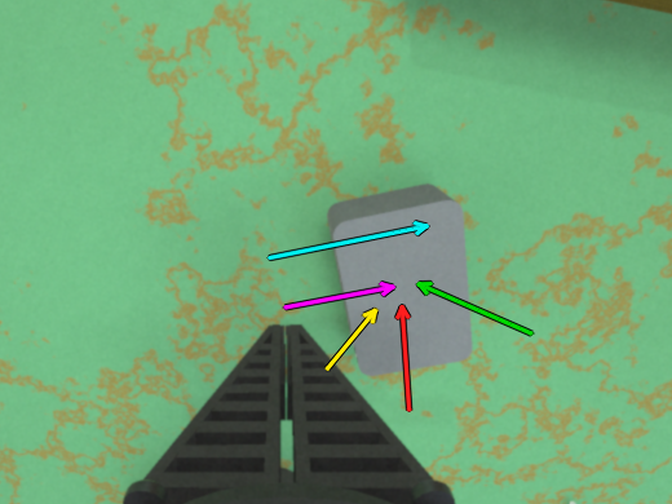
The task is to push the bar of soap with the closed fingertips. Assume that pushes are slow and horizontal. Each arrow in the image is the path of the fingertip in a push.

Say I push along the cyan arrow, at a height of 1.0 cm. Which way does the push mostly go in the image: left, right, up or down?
right

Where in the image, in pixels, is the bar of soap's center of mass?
(398, 282)

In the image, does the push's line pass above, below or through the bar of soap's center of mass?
Above it

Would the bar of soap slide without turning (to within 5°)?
No.
